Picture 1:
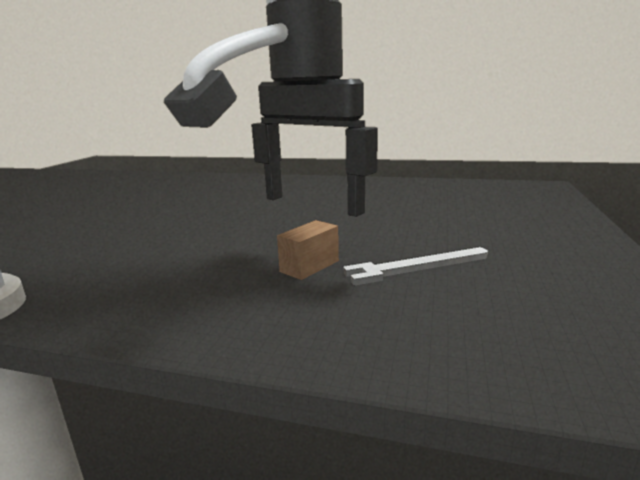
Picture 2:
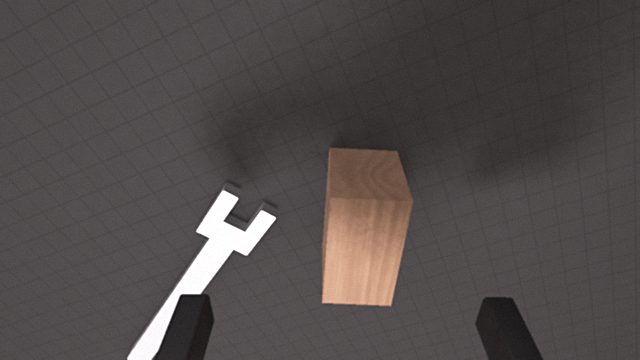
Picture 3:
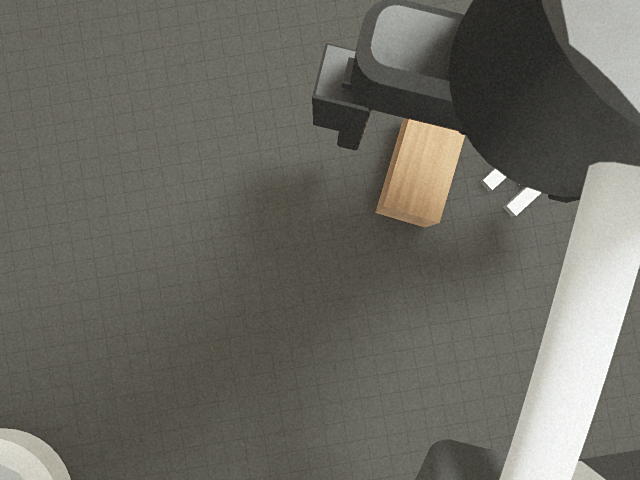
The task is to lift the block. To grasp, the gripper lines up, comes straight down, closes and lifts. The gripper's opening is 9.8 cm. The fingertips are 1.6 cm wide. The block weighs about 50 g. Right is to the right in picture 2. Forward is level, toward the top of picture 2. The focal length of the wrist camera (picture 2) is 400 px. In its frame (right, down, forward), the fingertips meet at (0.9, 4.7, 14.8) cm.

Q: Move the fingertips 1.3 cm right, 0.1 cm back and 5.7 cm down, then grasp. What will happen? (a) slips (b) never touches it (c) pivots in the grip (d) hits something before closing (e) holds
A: e

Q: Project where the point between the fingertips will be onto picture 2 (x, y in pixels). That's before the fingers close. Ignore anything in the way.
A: (367, 216)

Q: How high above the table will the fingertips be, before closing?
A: 1.4 cm
